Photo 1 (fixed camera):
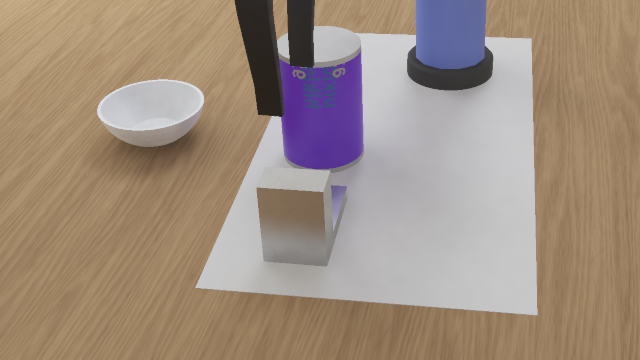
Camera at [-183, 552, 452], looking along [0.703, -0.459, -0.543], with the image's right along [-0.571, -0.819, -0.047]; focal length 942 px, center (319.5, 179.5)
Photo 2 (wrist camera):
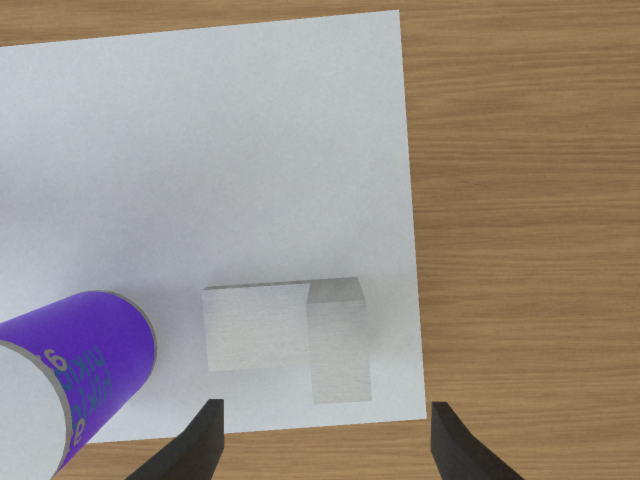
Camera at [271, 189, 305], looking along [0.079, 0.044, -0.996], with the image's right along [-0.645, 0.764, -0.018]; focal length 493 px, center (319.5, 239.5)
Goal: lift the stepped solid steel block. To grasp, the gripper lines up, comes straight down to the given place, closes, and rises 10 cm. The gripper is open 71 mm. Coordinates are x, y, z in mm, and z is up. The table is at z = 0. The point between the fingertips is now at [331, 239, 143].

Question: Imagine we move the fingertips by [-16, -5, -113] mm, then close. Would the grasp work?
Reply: Yes.

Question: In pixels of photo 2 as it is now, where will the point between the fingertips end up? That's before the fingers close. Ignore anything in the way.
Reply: [339, 307]

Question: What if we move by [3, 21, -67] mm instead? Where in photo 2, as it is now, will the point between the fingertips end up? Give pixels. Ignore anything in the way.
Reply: [356, 392]

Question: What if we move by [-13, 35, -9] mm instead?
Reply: [424, 448]

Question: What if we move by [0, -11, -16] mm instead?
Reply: [304, 386]

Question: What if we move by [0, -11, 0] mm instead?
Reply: [301, 403]
